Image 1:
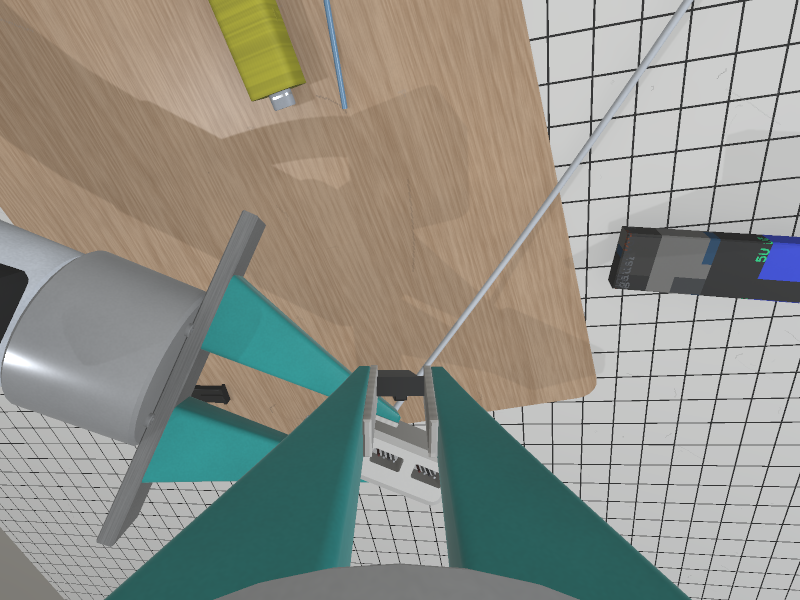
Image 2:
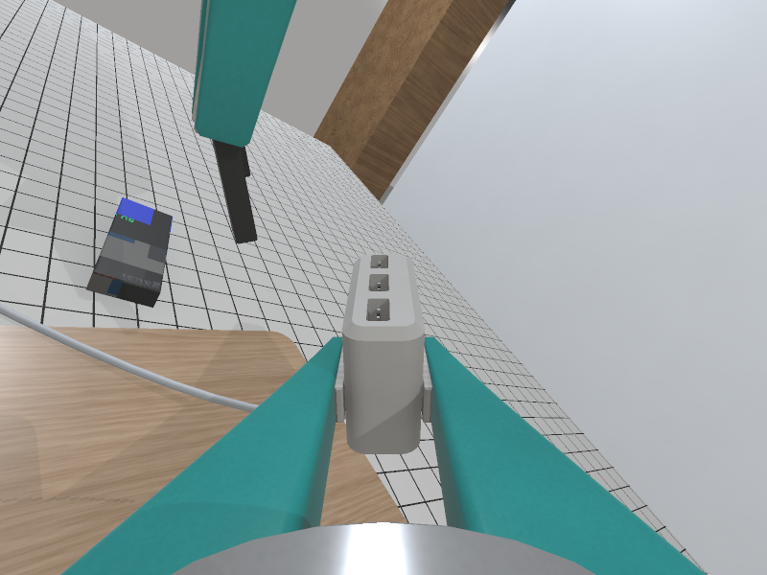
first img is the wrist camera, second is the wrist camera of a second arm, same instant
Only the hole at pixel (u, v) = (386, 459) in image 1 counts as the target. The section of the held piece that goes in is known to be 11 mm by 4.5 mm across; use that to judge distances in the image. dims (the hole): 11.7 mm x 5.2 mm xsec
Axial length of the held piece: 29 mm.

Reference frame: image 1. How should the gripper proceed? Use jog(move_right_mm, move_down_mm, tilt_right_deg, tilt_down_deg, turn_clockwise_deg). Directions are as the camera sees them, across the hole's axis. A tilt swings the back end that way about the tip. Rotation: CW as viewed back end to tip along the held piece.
jog(-1.2, 32.2, 0, 4, 22)
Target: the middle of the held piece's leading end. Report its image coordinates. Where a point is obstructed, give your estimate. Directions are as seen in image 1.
[393, 377]
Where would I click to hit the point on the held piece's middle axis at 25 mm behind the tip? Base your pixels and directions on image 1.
[399, 385]
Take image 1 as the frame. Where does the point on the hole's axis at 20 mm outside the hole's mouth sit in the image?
[390, 481]
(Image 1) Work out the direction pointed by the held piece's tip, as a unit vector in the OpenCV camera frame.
[-0.08, 0.08, 0.99]
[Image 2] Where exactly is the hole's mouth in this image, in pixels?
[379, 282]
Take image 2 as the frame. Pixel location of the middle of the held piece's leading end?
[244, 235]
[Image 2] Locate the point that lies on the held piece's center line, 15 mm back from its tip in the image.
[230, 168]
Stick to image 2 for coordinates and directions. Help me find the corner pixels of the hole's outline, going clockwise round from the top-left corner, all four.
[369, 274], [388, 274], [389, 291], [368, 291]
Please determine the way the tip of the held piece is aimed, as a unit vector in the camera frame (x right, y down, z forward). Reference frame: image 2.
[0.07, 0.90, 0.42]
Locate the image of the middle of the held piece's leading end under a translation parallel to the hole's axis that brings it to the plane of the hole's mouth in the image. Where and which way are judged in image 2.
[253, 300]
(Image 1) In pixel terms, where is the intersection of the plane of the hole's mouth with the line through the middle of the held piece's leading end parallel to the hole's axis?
[390, 369]
